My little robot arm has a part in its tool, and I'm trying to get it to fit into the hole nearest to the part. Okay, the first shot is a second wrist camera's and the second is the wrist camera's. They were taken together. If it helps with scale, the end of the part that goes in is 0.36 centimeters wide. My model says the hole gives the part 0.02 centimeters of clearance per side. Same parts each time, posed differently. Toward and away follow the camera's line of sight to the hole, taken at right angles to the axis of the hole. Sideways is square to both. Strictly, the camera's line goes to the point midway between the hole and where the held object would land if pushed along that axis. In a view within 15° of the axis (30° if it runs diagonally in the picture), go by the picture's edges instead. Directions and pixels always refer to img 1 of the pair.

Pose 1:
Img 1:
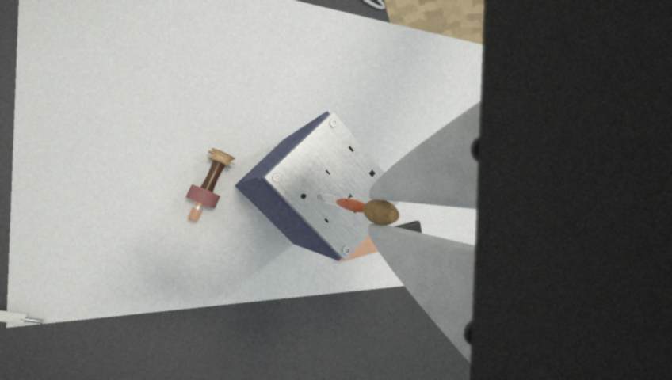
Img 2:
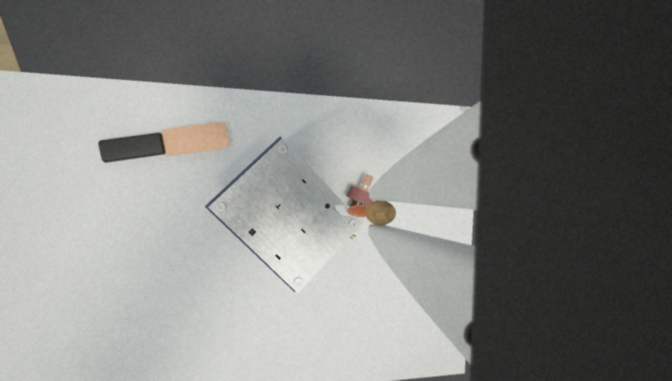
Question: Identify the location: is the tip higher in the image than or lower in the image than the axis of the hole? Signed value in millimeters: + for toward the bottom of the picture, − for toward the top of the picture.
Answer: -1.1
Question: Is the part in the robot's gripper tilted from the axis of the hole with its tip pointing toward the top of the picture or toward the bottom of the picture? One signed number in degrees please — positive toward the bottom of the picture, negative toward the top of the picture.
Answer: -2
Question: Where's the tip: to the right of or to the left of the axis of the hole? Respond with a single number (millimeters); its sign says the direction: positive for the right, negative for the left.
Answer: +2.7
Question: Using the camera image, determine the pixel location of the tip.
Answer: (319, 196)
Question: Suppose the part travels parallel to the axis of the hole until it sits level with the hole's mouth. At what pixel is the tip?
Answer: (307, 194)

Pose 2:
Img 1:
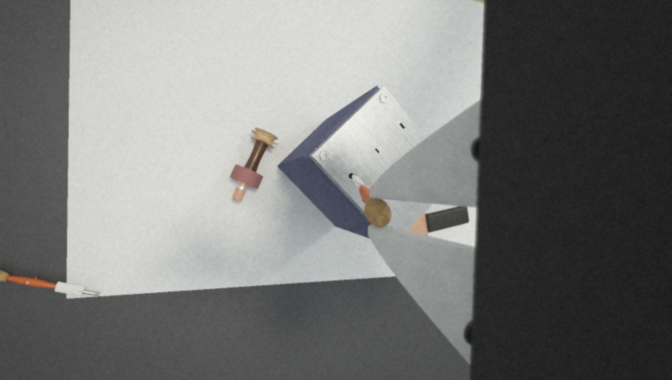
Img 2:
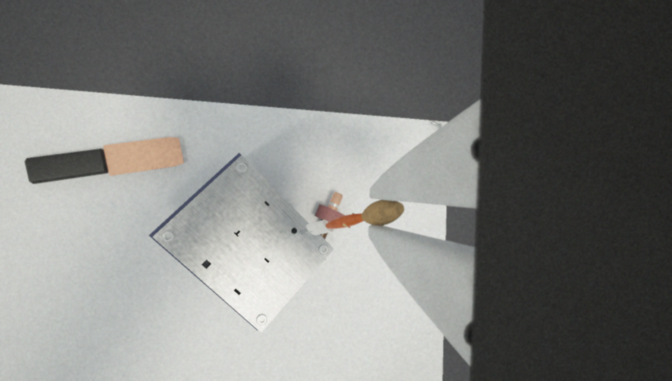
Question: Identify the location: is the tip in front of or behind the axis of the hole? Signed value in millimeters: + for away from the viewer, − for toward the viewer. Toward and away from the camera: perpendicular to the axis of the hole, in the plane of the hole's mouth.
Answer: -1.6
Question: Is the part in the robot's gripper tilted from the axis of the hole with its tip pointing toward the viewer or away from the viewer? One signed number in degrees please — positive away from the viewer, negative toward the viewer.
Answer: +8
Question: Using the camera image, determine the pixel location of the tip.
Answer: (354, 176)
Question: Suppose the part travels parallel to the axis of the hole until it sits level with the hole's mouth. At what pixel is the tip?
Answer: (349, 175)

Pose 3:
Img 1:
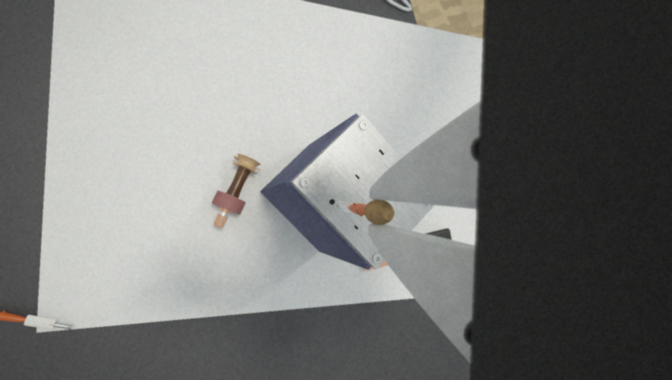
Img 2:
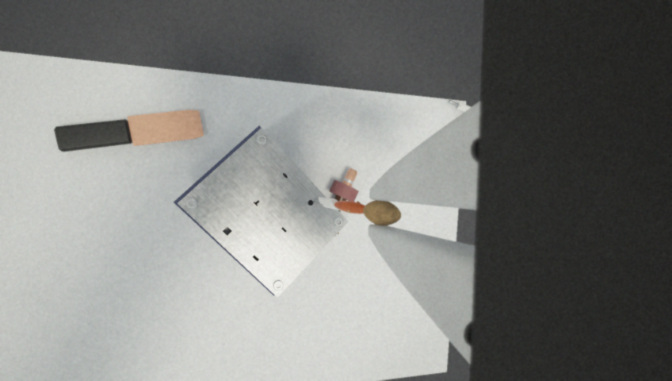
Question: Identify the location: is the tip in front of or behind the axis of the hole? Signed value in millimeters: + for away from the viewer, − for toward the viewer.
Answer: +0.8
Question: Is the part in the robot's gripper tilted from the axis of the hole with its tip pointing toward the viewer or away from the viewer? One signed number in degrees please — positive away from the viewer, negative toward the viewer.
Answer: +4
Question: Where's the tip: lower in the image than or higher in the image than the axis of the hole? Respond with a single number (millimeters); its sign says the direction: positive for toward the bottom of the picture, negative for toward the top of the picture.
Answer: +1.7
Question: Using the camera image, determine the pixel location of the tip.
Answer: (338, 205)
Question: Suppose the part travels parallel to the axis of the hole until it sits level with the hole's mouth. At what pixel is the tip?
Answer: (332, 204)

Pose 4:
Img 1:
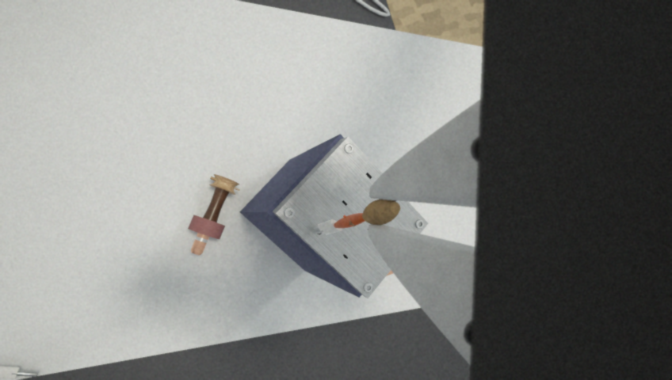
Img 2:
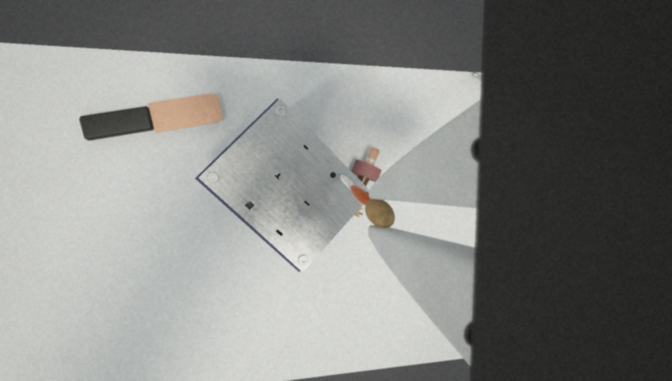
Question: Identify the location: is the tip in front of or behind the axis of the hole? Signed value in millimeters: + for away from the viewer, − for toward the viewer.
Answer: -3.6
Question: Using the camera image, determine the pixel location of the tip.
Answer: (315, 231)
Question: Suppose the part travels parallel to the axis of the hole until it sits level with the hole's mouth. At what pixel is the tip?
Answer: (313, 230)
